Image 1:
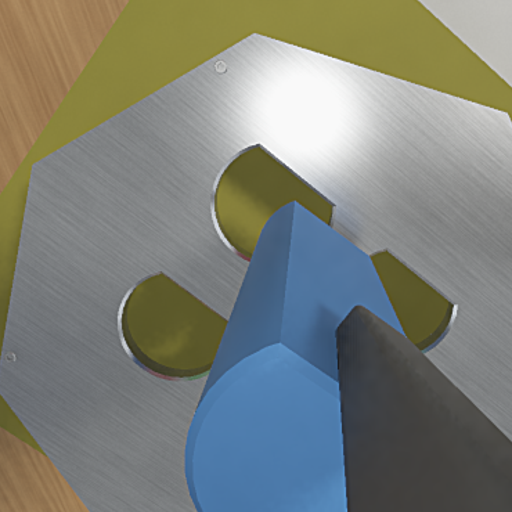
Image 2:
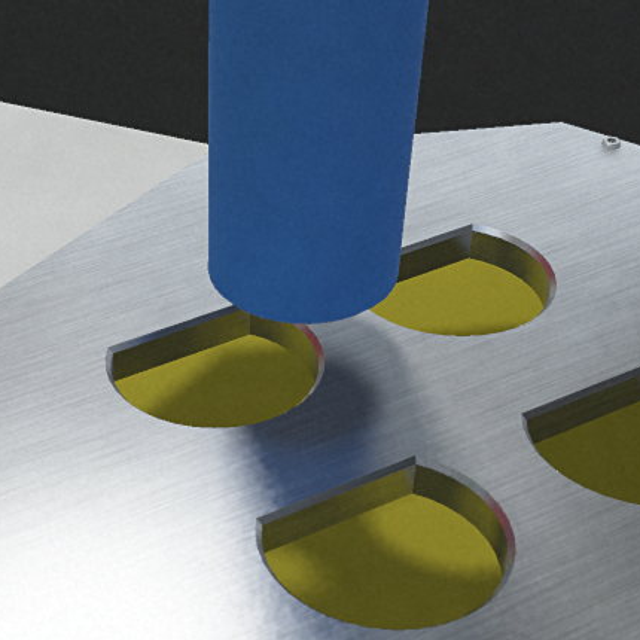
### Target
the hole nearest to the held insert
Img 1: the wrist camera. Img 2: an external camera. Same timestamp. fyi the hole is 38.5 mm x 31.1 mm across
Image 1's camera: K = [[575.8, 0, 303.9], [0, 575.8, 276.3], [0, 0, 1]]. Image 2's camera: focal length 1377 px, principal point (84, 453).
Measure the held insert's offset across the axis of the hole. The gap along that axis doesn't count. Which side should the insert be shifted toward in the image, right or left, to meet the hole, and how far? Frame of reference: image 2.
Left, 15.5 mm
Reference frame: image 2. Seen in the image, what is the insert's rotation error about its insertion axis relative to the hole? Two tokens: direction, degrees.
anticlockwise 2
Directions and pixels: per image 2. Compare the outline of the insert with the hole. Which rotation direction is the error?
Counterclockwise
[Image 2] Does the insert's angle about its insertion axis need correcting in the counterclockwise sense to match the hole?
No.
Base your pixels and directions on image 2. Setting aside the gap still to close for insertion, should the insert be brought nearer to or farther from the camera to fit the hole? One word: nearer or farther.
nearer
